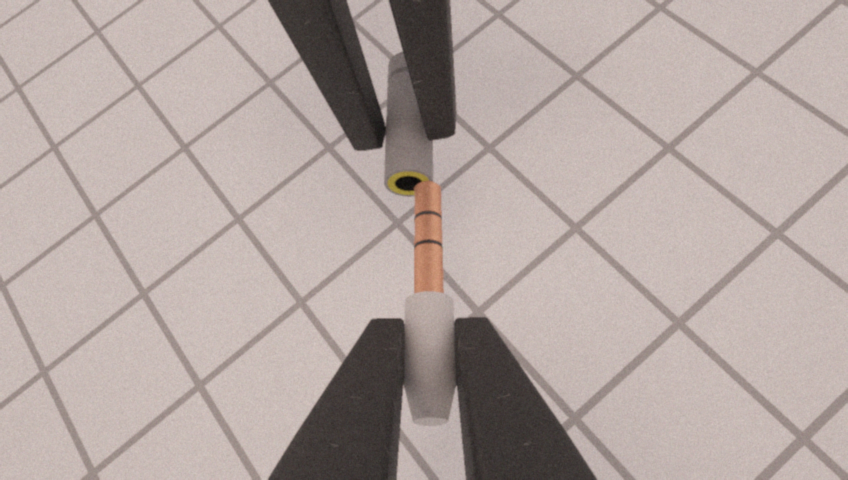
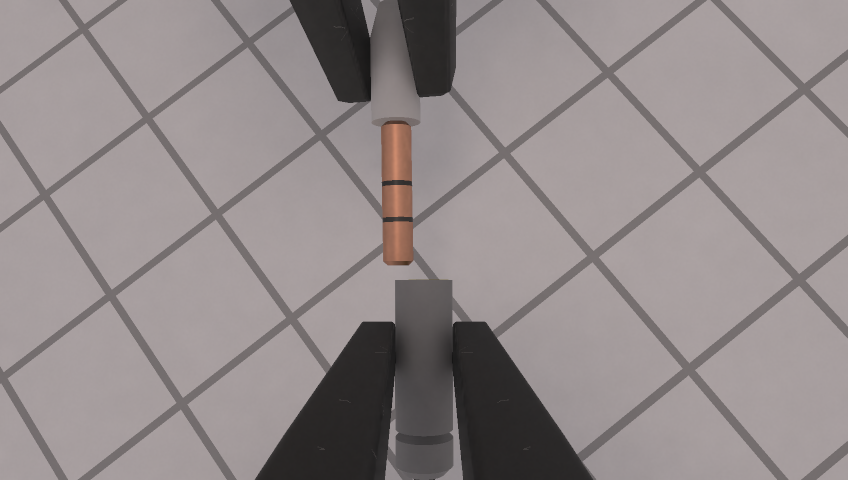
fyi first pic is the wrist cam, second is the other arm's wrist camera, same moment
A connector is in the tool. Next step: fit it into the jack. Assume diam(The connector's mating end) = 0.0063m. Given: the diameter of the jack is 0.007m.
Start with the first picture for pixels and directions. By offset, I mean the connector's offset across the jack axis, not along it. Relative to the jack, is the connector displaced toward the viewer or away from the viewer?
Toward the viewer
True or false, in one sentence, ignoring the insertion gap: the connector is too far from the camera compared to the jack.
False, it is not too far from the camera.
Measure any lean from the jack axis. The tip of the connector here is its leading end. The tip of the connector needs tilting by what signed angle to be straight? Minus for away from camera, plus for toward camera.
+2.5°
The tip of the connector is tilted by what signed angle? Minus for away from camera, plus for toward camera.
-2.5°
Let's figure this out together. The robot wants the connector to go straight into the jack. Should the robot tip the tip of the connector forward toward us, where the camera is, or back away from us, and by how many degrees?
Forward toward us, 2.5 degrees.
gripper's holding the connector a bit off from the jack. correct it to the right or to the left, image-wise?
to the left
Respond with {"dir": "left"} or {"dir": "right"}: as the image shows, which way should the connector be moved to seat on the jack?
{"dir": "left"}
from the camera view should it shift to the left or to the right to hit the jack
to the left
